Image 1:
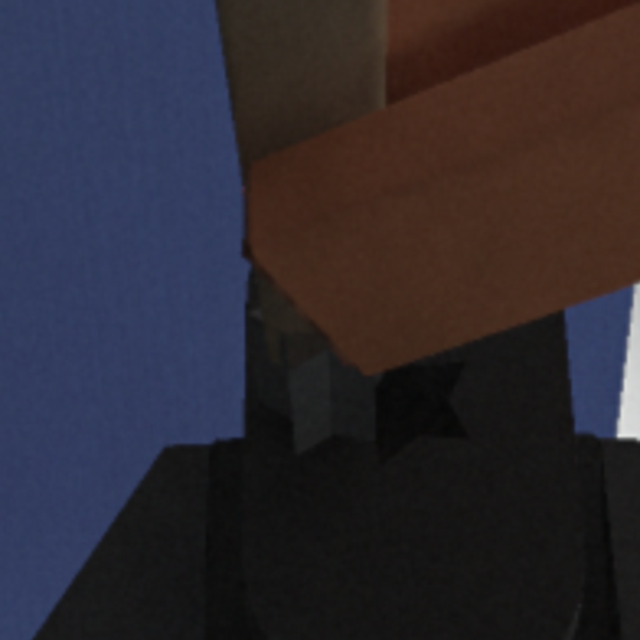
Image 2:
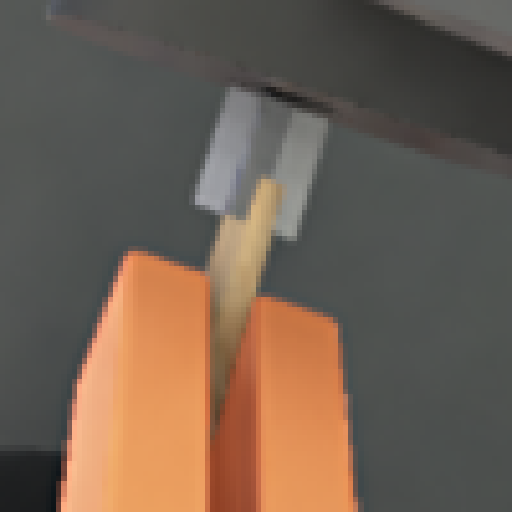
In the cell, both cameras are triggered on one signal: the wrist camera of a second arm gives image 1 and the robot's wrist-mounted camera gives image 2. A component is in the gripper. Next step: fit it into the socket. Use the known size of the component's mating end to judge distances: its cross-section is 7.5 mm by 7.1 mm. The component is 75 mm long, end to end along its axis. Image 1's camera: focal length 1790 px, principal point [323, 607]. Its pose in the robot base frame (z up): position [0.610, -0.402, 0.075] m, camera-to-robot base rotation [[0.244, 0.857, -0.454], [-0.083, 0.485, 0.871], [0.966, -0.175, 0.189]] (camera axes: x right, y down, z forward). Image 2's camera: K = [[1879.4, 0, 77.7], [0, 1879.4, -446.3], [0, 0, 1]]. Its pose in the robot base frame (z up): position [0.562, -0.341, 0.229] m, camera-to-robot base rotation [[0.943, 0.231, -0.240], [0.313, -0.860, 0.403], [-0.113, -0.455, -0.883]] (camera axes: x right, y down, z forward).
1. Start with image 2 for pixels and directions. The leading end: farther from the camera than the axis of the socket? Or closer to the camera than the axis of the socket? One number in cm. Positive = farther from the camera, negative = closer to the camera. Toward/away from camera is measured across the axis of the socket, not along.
0.46
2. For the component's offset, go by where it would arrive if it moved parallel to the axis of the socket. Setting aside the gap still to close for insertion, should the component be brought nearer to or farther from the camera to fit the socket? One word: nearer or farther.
nearer
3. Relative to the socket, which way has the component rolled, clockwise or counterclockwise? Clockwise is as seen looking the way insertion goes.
Clockwise
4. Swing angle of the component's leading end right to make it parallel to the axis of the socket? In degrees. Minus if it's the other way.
-2
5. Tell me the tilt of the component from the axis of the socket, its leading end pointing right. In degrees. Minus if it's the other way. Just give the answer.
2
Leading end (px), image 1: [325, 405]
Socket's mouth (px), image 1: [404, 400]
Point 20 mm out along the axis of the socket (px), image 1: [414, 165]
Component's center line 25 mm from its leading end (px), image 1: [305, 83]
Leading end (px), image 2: [284, 105]
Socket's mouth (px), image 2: [291, 98]
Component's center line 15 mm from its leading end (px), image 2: [216, 328]
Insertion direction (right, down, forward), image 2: [0.30, -0.90, 0.31]
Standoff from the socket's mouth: 0.03 cm
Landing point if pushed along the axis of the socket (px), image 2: [285, 101]
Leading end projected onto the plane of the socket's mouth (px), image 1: [325, 408]
